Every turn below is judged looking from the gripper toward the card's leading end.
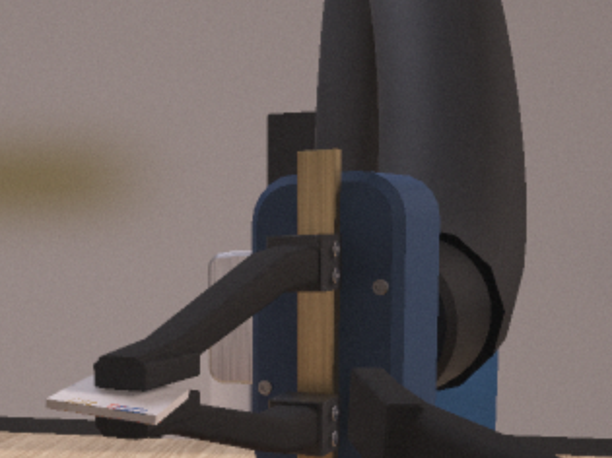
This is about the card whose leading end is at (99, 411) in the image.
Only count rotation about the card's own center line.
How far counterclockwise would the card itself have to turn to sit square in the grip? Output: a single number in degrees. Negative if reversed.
-7
